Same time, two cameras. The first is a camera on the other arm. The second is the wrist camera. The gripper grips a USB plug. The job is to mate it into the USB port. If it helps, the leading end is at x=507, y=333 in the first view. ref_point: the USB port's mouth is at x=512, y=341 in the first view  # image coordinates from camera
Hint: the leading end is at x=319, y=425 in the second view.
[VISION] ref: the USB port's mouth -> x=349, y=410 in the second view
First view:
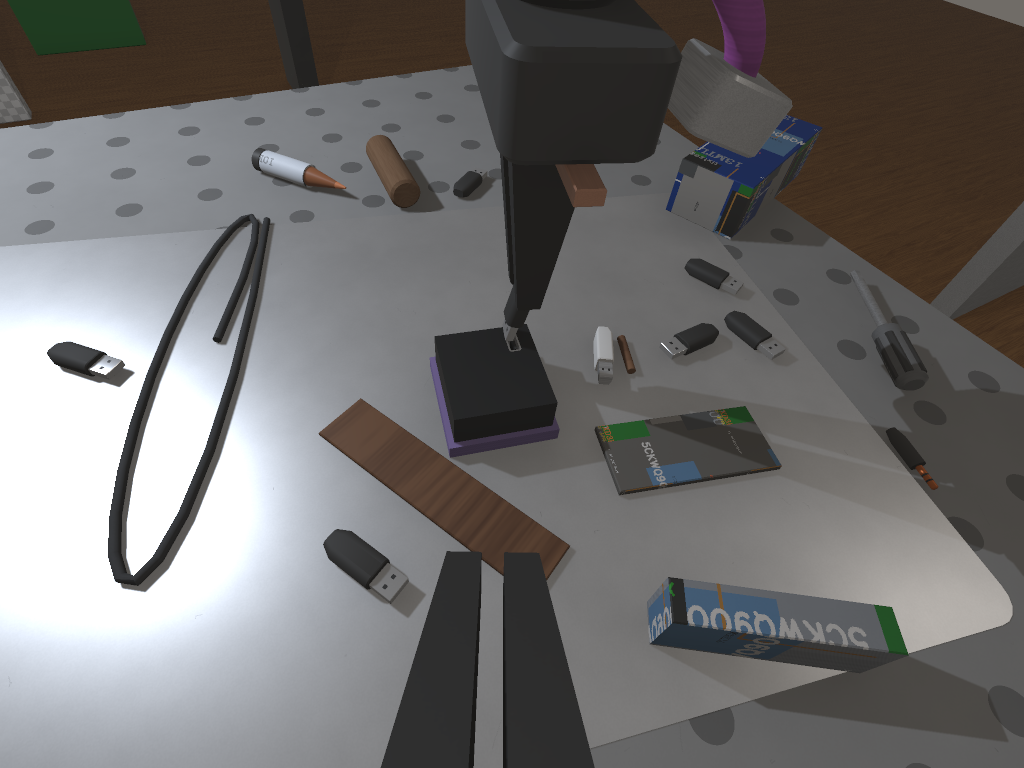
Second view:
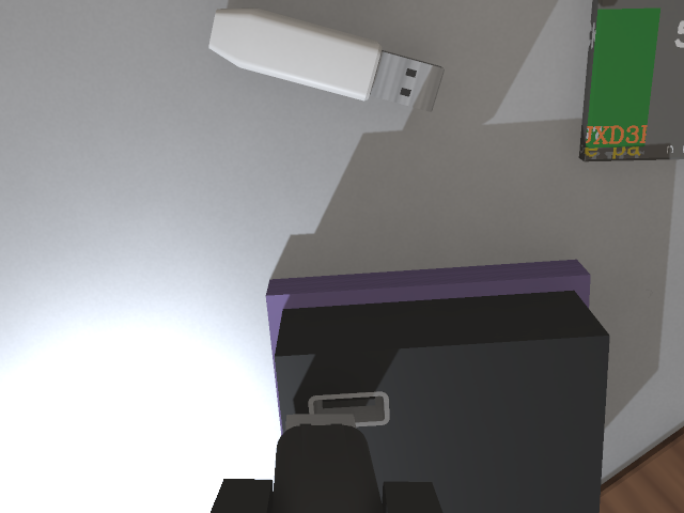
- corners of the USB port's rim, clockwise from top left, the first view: x=505, y=334, x=514, y=333, x=520, y=349, x=510, y=350
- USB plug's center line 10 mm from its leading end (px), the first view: x=512, y=320
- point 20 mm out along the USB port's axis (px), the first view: x=515, y=315
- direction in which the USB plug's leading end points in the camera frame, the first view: [-0.26, 0.60, 0.76]
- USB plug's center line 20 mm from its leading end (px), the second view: x=324, y=476
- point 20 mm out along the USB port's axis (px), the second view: x=350, y=480
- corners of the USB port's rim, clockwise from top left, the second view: x=312, y=400, x=383, y=395, x=385, y=420, x=315, y=424
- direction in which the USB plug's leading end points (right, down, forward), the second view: [-0.06, -0.14, 0.99]
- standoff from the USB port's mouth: 1.8 mm
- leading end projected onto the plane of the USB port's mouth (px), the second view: x=320, y=420
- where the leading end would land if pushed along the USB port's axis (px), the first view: x=507, y=335
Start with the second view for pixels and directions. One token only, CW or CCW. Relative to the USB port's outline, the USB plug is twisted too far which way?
CW
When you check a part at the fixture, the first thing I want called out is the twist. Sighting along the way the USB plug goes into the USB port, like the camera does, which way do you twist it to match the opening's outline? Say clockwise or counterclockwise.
counterclockwise
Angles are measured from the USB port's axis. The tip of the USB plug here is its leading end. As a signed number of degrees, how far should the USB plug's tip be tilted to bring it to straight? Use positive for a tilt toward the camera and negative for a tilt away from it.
+11°
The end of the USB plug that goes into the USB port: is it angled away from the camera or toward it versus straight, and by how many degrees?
Away from the camera, 11°
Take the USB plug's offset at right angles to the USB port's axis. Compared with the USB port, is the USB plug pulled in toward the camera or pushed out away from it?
Pushed out
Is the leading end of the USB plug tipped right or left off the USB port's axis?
left
